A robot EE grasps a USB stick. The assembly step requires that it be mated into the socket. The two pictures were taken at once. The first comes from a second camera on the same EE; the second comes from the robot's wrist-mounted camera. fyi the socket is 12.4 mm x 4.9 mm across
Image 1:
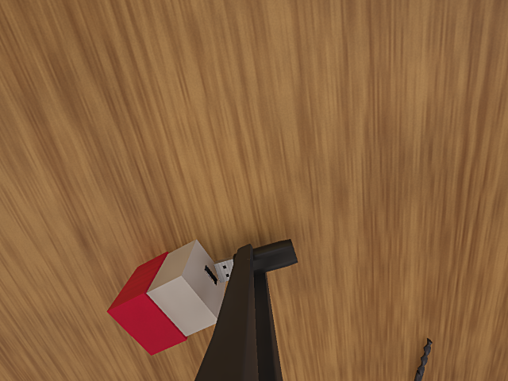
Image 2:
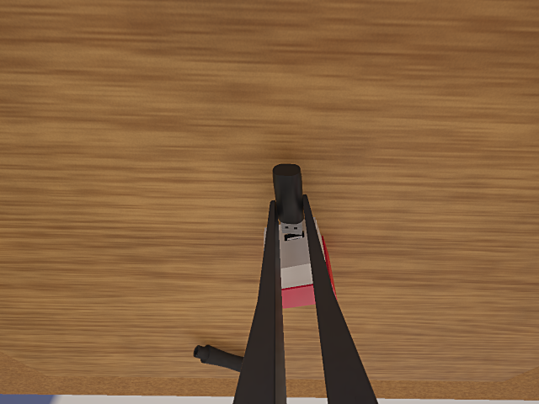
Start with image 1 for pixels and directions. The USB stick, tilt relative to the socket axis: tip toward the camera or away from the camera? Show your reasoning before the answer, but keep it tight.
If it were straight, the USB stick would be seen about 64° from end-on
It's seen about 70° from end-on
Its back end leans 70 - 64 = 6° away from the camera, so its tip points toward the camera
Answer: Toward
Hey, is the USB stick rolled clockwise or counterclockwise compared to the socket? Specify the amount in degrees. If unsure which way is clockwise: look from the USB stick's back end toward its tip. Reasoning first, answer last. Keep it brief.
Across its tip, its midline runs from (214, 262) to (221, 281)
Matched to the socket, that would run from (213, 263) to (221, 279)
So it's rolled about 13° clockwise
Answer: Clockwise, 13 degrees
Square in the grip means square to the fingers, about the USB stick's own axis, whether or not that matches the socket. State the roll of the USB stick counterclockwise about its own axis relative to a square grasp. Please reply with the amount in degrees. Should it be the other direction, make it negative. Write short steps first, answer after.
Across its tip, its midline runs from (214, 262) to (221, 281)
Square in the fingers, that would run from (213, 263) to (221, 279)
So it's rolled about 13° clockwise
Answer: -13
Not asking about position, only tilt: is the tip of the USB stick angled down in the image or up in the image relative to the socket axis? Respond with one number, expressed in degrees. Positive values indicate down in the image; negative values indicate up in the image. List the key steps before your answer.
Tip at (217, 272)
30 mm back along its center line: (266, 258)
If it were straight, that would be at (262, 250)
The difference has a component of 9.1 px down in the image
At about 1.82 px/mm, that's 9.1 / 1.82 = 5.0 mm
Its back end leans asin(5.0 / 30) = 10° that way, so its tip points up in the image
Answer: -10
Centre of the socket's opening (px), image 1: (211, 275)
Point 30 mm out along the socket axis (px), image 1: (255, 253)
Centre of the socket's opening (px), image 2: (294, 235)
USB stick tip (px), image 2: (292, 231)
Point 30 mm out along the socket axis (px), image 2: (280, 202)
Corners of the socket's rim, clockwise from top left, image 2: (284, 234), (303, 230), (304, 237), (284, 241)
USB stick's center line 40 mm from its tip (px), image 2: (287, 179)
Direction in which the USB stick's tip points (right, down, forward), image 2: [0.12, 0.72, 0.68]
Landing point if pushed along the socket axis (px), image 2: (294, 235)
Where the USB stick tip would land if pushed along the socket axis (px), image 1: (211, 275)
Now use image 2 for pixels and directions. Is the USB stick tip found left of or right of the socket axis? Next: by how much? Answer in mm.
Right, 0.1 mm
